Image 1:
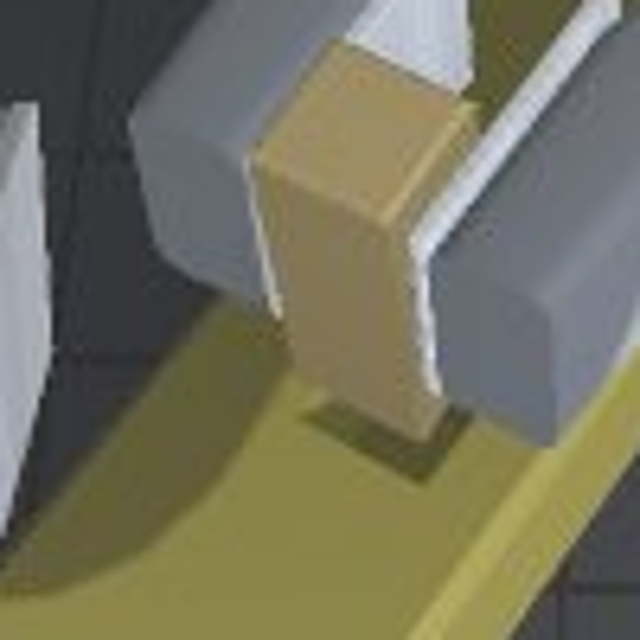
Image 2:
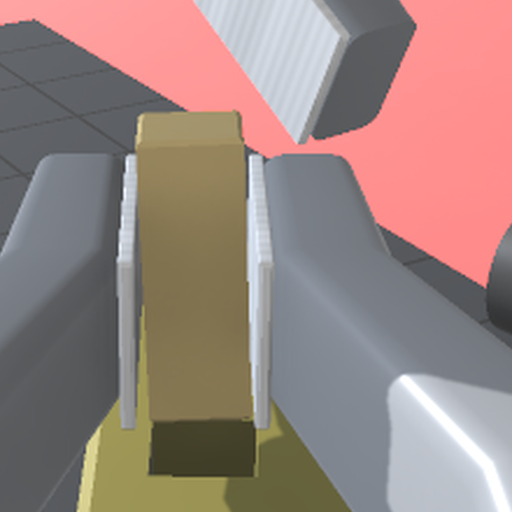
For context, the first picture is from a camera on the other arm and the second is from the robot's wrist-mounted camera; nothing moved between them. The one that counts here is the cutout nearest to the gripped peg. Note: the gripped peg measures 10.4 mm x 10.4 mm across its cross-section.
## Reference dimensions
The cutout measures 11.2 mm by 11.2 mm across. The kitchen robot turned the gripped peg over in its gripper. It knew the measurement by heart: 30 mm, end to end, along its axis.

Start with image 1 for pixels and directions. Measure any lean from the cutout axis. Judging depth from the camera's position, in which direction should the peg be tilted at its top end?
Away from the camera's position
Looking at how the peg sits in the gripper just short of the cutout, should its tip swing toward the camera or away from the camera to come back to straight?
Its tip should swing 4° toward the camera.
